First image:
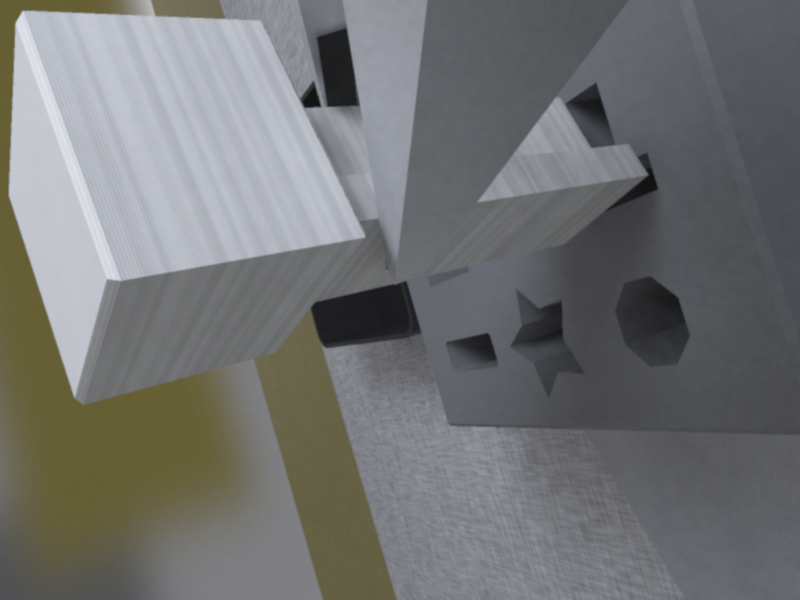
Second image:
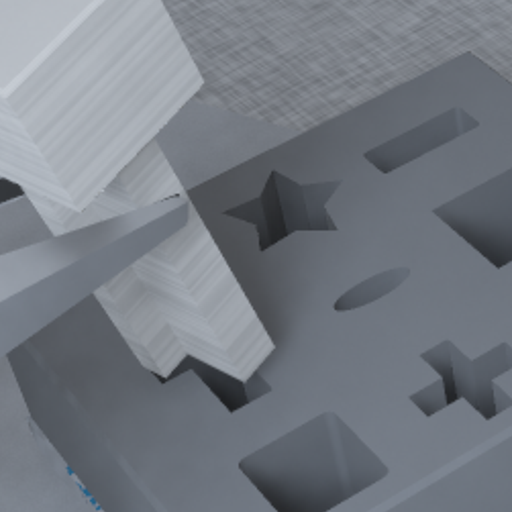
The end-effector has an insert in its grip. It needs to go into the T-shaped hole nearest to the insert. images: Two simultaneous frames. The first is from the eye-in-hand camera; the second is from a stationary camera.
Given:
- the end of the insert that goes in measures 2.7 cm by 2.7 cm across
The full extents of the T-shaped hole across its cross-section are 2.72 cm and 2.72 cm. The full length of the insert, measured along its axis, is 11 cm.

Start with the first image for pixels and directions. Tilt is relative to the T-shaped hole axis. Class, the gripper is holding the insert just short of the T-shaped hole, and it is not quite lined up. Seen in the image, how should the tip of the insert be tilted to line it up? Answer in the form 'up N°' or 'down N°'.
up 3°

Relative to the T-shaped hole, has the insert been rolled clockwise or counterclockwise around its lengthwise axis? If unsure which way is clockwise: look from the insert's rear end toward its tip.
counterclockwise

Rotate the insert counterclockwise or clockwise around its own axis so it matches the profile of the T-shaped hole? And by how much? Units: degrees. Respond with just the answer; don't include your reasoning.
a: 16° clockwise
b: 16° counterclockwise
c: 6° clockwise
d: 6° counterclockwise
a

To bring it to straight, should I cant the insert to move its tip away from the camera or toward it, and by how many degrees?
Tip toward the camera, 11°

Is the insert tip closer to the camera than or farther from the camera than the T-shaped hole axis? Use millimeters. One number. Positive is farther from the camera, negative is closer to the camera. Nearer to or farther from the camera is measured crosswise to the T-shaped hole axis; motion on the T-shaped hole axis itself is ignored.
1.0

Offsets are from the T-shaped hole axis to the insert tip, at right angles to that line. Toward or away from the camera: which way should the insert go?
Toward the camera
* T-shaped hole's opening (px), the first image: (597, 150)
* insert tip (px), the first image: (575, 161)
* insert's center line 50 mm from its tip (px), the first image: (401, 183)
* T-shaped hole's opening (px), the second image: (223, 369)
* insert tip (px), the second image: (220, 346)
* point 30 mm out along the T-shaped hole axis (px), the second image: (197, 276)
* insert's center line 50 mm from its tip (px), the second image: (134, 207)
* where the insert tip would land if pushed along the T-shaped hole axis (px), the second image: (225, 364)
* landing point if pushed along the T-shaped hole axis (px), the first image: (595, 157)
